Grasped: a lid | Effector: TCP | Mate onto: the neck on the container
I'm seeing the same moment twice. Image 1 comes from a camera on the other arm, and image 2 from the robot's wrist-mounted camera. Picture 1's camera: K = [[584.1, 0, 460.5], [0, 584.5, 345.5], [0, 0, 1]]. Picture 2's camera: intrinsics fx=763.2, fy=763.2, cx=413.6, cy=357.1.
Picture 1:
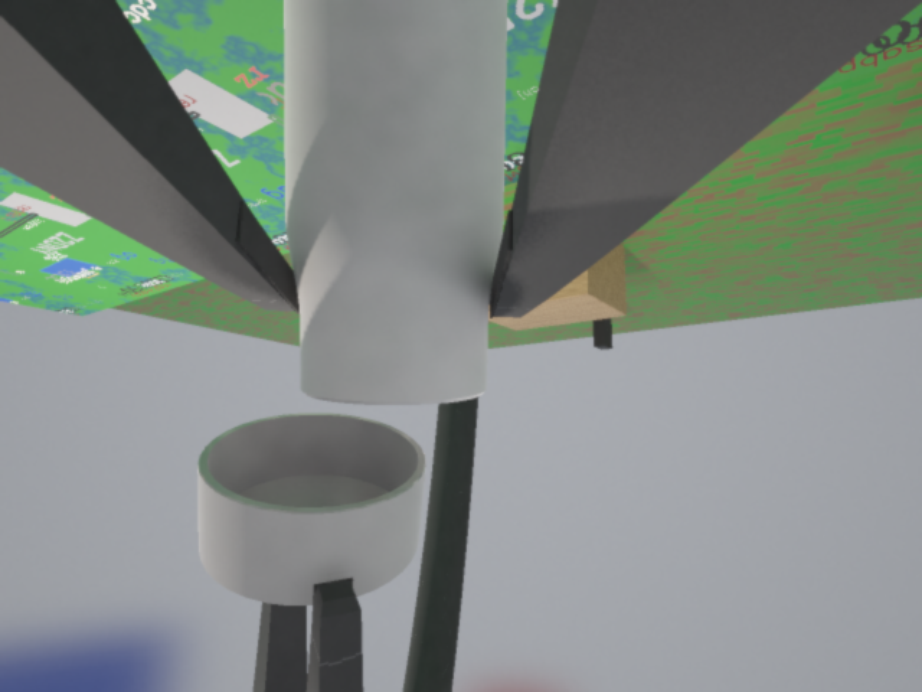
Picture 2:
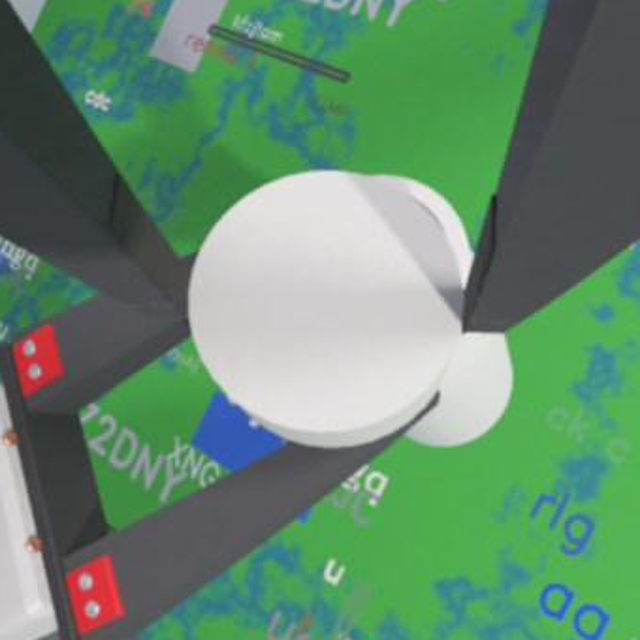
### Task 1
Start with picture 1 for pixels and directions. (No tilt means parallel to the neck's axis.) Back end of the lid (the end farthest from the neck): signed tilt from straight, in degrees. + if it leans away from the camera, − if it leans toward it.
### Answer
11.7°
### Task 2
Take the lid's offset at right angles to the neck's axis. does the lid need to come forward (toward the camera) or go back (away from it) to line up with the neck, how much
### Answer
back, 8 mm
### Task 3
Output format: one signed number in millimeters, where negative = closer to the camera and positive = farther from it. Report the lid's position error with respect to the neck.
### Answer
-8
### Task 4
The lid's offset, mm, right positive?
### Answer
-18 mm
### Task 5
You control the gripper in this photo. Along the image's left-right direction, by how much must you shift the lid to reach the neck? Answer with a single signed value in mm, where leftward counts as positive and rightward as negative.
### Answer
-18 mm
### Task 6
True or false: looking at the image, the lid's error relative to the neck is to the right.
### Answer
False
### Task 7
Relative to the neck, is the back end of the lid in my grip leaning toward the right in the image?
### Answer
No
